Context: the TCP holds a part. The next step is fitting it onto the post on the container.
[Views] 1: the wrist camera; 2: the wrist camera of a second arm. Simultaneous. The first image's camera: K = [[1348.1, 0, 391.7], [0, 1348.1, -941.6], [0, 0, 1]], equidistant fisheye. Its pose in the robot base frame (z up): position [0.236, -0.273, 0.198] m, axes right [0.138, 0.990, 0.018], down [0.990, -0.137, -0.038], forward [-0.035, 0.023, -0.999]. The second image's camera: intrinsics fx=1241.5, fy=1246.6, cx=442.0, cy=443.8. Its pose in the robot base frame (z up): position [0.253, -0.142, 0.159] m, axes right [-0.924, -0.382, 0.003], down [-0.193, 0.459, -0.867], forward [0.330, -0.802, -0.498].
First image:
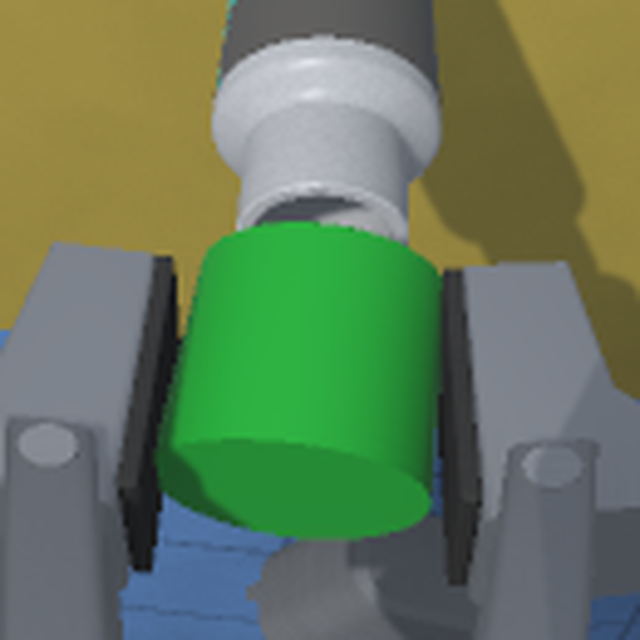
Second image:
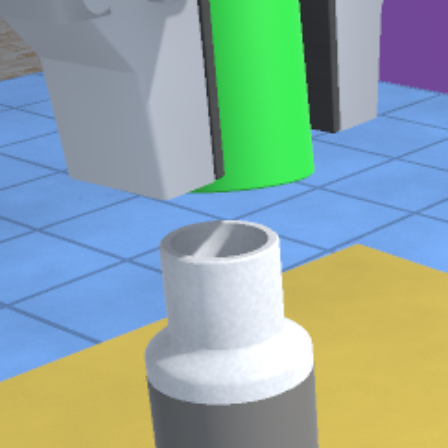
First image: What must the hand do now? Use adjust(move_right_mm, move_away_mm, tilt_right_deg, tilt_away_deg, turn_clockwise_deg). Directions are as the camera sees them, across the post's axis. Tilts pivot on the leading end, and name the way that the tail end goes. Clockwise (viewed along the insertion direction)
adjust(-0.2, 4.1, 5, -7, 0)
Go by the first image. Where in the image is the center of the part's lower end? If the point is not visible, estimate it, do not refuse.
[323, 283]
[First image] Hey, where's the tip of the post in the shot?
[322, 238]
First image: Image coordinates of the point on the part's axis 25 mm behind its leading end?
[289, 488]
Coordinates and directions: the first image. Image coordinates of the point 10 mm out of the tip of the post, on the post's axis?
[320, 304]
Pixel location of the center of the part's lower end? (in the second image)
[233, 178]
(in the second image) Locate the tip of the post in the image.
[219, 239]
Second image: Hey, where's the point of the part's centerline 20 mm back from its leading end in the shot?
[216, 34]
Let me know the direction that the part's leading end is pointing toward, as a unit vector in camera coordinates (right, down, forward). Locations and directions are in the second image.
[0.06, 0.93, 0.37]
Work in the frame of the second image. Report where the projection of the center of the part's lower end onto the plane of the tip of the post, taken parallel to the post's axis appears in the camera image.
[239, 245]
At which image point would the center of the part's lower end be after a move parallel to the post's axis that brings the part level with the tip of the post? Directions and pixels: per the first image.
[325, 215]
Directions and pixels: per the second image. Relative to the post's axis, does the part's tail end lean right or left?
left
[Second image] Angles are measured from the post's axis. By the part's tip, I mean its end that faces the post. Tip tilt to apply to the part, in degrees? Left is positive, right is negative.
+2°
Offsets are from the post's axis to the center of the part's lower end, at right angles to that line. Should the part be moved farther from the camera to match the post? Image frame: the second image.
Yes
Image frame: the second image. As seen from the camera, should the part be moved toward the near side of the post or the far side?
far
